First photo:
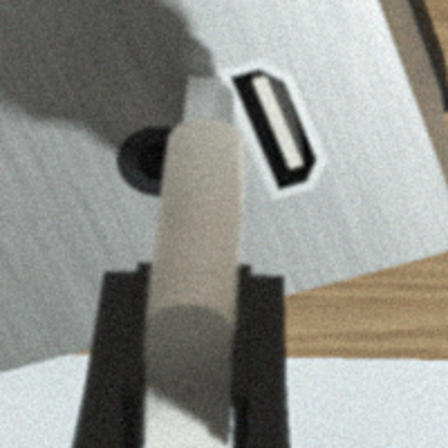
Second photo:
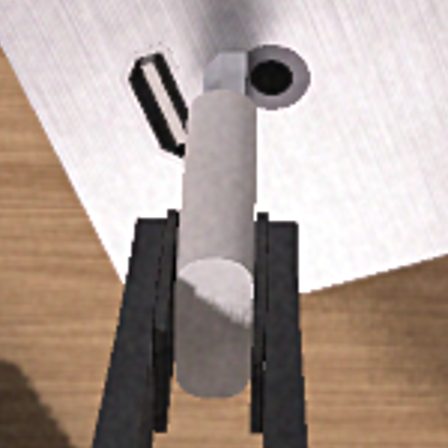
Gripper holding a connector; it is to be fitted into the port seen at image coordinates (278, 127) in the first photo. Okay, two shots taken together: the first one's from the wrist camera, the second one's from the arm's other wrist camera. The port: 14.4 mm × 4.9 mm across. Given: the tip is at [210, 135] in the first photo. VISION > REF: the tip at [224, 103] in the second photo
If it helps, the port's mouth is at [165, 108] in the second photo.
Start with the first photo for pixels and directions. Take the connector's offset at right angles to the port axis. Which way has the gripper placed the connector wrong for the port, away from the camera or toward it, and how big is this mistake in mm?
Away from the camera, 1.0 mm.
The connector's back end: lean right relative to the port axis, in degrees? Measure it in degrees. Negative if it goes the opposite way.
-0.8
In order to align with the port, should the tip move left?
no
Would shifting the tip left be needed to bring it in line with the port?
no
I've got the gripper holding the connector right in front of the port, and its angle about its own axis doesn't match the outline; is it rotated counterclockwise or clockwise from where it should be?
It's rotated 21.1° clockwise from where it should be.
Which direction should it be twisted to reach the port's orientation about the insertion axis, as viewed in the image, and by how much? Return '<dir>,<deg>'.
counterclockwise,21.1
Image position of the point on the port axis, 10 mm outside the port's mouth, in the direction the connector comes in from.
[277, 189]
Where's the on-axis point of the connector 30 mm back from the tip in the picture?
[191, 346]
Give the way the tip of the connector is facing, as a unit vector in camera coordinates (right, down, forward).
[0.01, -0.44, 0.90]
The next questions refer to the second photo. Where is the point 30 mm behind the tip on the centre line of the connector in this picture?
[215, 295]
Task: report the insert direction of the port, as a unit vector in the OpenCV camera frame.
[0.00, -0.44, 0.90]
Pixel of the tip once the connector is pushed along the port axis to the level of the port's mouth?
[224, 102]
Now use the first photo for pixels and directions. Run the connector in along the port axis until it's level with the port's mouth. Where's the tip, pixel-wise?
[211, 134]
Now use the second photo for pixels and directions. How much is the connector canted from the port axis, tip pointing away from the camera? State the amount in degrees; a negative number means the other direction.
0.0
